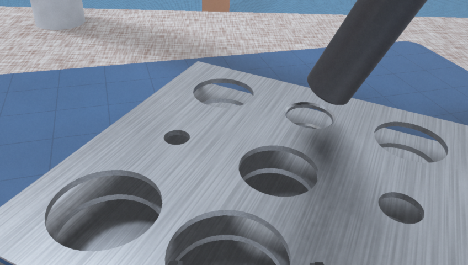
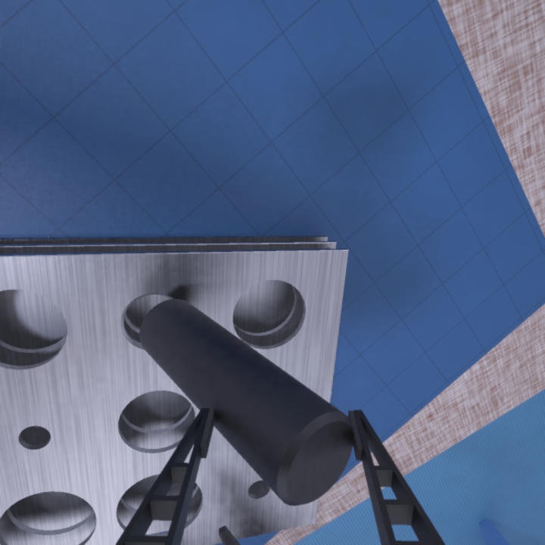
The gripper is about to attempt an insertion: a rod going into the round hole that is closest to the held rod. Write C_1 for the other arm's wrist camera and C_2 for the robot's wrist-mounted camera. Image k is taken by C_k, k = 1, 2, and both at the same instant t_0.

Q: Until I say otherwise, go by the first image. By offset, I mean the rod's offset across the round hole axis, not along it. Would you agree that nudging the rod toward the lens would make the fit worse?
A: No

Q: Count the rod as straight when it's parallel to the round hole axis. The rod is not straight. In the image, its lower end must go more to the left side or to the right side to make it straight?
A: right

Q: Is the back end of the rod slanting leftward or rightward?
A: It slants rightward.

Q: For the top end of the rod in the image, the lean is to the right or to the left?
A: right

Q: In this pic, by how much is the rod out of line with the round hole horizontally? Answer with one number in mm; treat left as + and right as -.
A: -7.8 mm

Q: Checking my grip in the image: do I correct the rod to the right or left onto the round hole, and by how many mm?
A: Left, 7.8 mm

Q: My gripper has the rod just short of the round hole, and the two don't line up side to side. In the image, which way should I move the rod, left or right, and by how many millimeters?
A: Left, 7.8 mm

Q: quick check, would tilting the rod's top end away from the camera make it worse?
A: no

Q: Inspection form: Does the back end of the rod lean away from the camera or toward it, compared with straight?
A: The back end leans 3° toward the camera.
